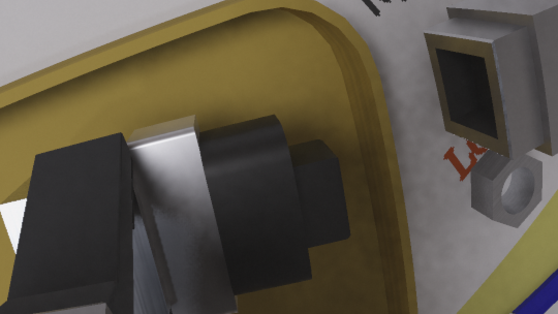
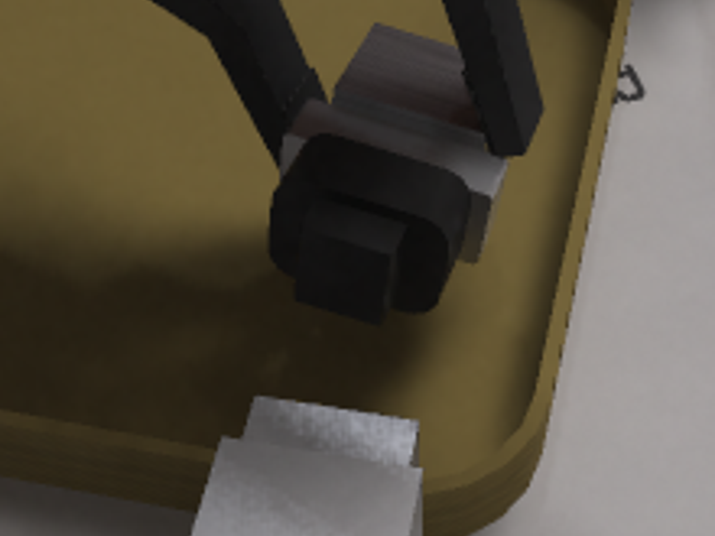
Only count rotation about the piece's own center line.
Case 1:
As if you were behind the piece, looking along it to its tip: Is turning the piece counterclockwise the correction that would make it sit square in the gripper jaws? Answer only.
No
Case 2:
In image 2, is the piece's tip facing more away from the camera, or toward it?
Toward
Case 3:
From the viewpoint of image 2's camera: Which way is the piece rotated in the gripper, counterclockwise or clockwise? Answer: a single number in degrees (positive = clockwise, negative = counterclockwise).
+30
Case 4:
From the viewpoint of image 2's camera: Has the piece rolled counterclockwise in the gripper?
No
